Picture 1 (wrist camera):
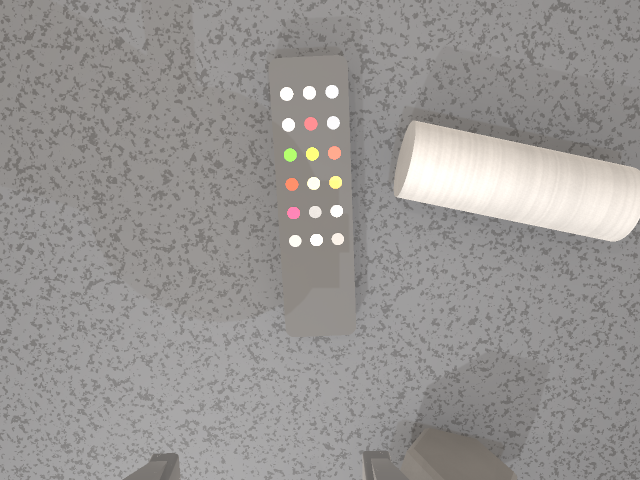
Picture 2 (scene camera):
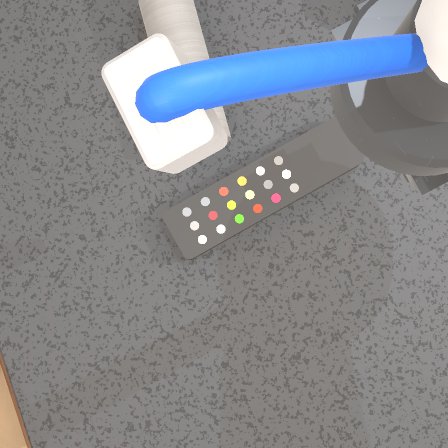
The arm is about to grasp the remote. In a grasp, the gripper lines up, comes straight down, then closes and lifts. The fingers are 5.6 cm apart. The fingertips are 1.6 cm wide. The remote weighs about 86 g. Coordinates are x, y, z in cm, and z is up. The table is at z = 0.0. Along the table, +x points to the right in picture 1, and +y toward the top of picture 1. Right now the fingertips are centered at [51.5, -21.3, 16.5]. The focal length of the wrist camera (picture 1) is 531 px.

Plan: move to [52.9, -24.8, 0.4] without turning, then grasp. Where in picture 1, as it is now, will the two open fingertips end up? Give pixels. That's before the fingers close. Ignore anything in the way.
[273, 353] and [363, 352]

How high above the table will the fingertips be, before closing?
0.4 cm

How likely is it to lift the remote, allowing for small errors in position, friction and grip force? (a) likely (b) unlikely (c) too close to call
b

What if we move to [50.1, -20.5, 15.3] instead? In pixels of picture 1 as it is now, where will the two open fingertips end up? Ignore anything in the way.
[146, 431] and [317, 429]

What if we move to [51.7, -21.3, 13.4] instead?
[208, 423] and [361, 421]

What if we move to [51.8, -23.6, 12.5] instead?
[217, 459] and [359, 458]

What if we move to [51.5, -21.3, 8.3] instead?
[226, 359] and [348, 358]
